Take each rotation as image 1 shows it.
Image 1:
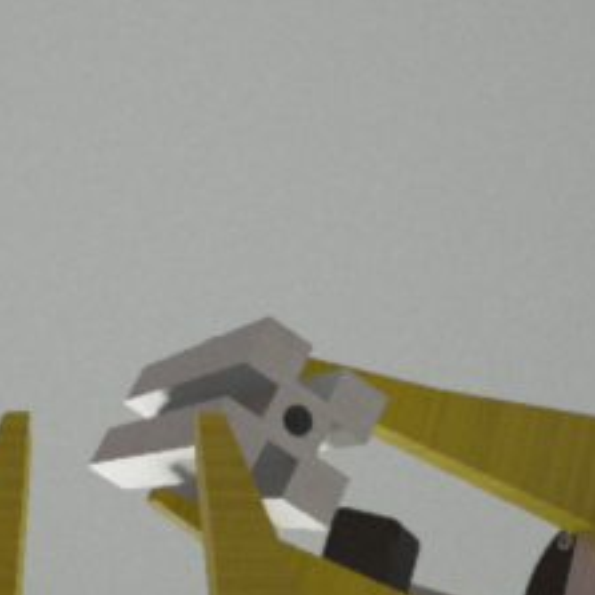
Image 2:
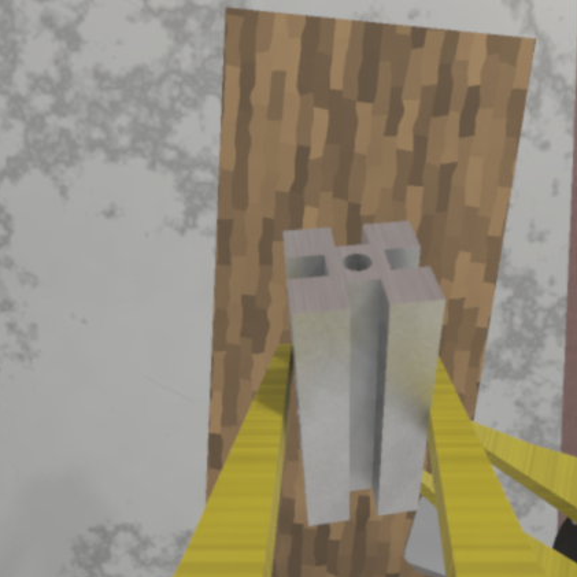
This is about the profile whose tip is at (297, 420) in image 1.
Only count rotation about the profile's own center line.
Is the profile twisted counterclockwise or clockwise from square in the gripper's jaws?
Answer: clockwise
